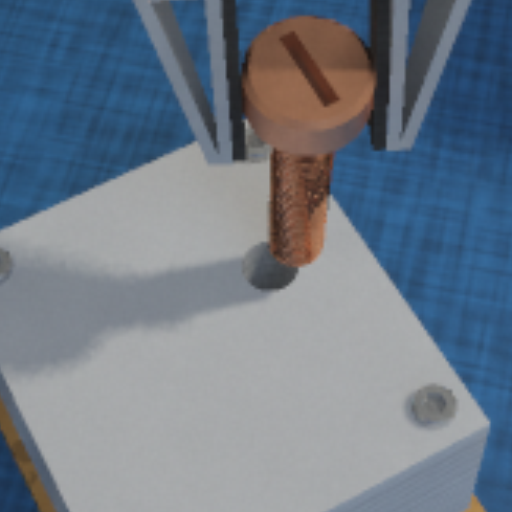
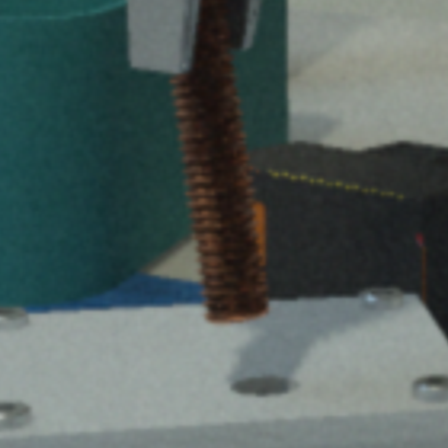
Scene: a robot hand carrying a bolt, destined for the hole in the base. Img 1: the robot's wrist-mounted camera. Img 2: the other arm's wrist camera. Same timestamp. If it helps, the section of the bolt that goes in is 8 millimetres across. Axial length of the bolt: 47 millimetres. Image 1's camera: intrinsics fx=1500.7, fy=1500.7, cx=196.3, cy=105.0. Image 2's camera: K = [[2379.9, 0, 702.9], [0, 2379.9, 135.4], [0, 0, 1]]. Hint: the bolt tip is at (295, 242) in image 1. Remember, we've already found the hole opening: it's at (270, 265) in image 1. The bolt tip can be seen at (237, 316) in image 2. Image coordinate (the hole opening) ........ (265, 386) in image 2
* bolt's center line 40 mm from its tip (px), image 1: (306, 99)
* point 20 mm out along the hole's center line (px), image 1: (268, 190)
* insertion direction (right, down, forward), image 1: [0.05, 0.59, 0.80]
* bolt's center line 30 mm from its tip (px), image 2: (202, 68)
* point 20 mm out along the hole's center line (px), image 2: (262, 224)
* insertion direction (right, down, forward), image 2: [-0.02, 0.98, 0.18]
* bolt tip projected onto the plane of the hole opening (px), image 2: (239, 393)
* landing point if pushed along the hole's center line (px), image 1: (295, 276)
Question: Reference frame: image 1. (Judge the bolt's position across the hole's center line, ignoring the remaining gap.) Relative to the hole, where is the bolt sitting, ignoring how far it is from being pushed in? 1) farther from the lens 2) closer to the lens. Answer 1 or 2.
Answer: 2
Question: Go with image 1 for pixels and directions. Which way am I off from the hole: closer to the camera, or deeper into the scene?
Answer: Closer to the camera.
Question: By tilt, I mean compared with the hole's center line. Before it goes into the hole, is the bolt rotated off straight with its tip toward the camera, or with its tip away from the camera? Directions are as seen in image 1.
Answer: It's rotated with its tip away from the camera.
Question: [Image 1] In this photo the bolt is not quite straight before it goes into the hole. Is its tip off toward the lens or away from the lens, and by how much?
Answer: Away from the lens, 7°
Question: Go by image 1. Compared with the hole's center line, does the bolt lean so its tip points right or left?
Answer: left
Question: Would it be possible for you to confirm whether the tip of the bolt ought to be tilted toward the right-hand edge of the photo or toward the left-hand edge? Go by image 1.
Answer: It ought to be tilted toward the right-hand edge.
